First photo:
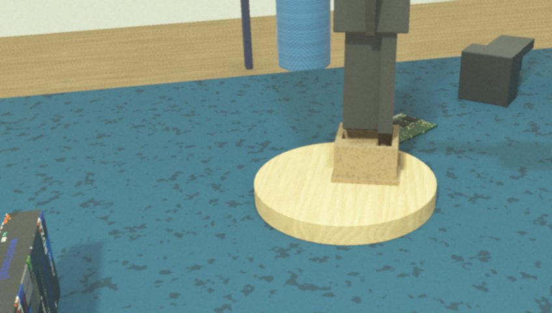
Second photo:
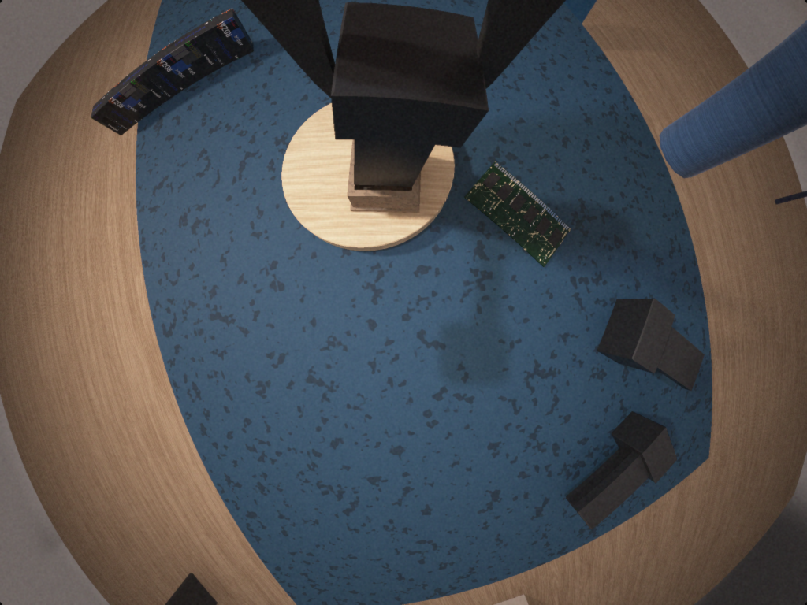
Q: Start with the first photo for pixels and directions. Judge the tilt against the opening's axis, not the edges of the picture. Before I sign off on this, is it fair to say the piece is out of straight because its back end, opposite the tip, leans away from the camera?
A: Yes
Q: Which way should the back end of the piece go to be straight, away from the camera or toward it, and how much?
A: Toward the camera, 9 degrees.
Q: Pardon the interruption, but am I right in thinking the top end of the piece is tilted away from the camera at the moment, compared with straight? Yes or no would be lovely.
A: Yes
